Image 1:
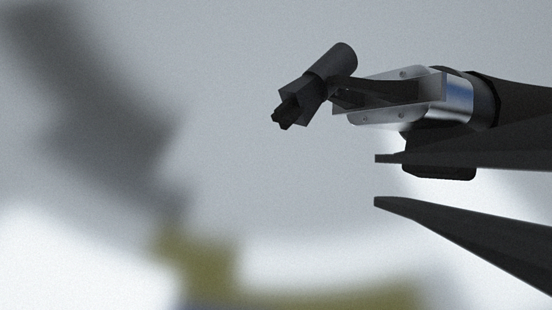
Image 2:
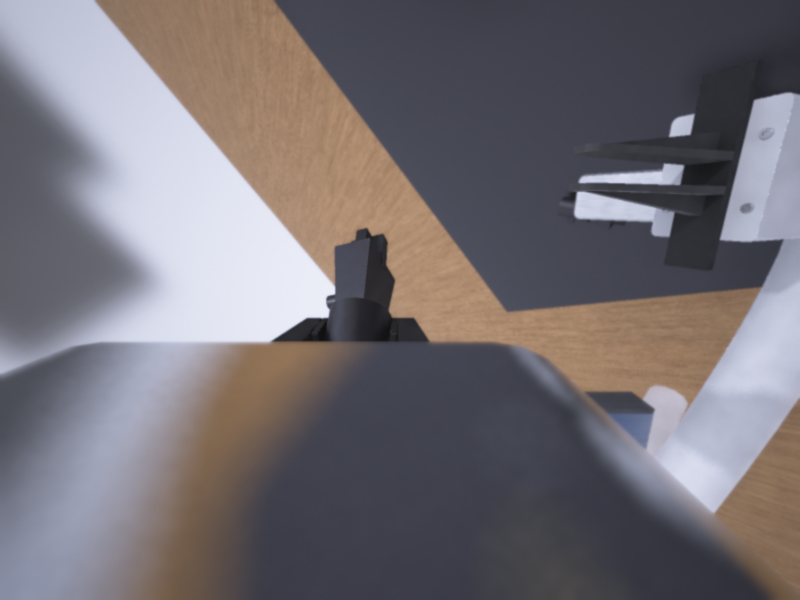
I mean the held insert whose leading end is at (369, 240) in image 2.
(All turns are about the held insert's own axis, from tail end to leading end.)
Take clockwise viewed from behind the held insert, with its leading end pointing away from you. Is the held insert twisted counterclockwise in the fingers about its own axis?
yes

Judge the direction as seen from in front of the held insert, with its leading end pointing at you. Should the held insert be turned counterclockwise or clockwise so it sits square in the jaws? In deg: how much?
counterclockwise, 20 degrees

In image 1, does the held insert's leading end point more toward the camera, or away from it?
toward

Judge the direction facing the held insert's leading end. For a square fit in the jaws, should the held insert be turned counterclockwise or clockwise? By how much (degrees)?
counterclockwise, 20 degrees

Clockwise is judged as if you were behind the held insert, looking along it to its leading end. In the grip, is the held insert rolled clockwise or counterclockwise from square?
counterclockwise
